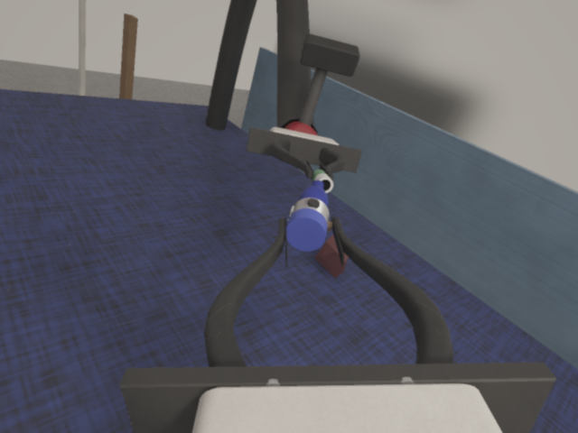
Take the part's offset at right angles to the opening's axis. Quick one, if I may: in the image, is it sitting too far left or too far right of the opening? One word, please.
left
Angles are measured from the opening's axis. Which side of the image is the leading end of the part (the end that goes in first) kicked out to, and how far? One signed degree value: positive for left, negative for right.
-16°
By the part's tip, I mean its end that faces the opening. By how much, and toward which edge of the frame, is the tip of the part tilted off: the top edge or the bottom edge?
11° toward the top edge
